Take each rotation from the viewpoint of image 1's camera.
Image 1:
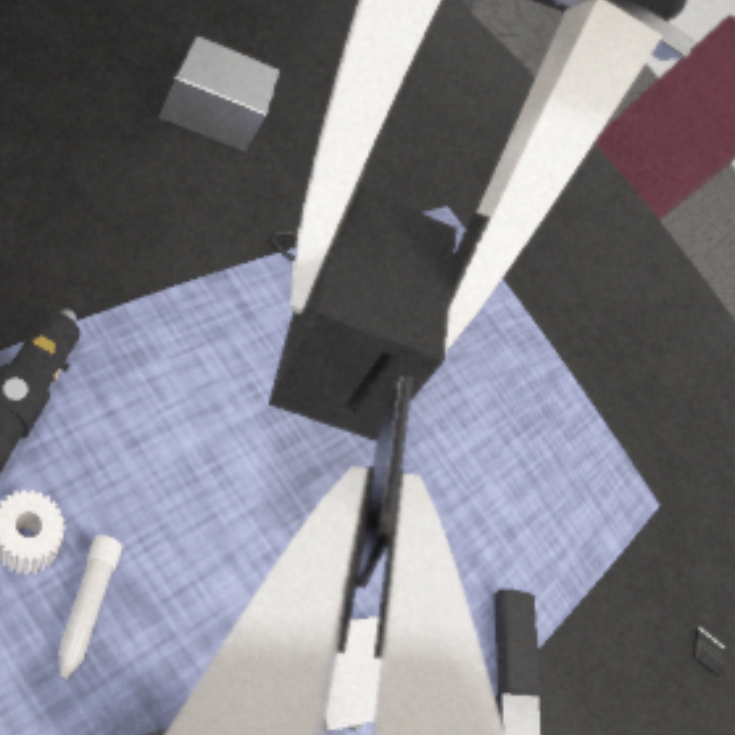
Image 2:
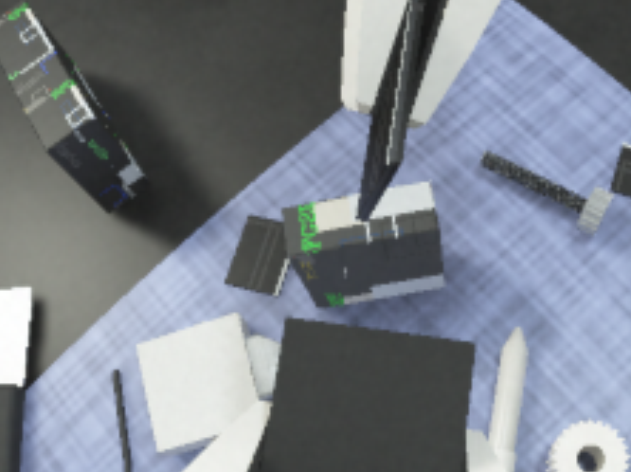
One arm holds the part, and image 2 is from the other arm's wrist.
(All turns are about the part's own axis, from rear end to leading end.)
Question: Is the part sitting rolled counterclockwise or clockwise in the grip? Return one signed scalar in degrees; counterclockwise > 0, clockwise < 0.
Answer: -8
